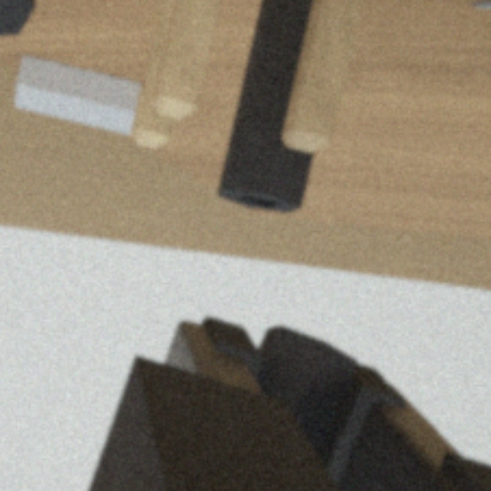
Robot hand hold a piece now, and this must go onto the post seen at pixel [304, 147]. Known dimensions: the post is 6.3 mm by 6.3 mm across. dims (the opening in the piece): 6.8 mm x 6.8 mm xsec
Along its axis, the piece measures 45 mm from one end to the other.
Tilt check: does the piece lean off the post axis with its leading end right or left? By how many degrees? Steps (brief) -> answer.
Leading end at (312, 343)
10 mm back along its center line: (286, 401)
If it were straight, that would be at (298, 405)
The difference has a component of 12.4 px left
At about 6.5 px/mm, that's 12.4 / 6.5 = 1.9 mm
Its back end leans asin(1.9 / 10) = 11° that way, so its leading end points right
Answer: 11° right
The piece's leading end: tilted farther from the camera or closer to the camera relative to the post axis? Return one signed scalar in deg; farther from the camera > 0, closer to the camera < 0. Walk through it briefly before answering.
If it were straight, the piece would be seen about 85° from end-on
It's seen about 82° from end-on
Its back end leans 85 - 82 = 3° closer to the camera, so its leading end points farther from the camera
Answer: 3
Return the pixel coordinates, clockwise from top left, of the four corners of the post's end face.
(283, 146), (293, 140), (325, 148), (315, 154)
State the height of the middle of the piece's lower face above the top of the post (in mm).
29.0
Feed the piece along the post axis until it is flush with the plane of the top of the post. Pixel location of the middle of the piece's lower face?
(354, 161)
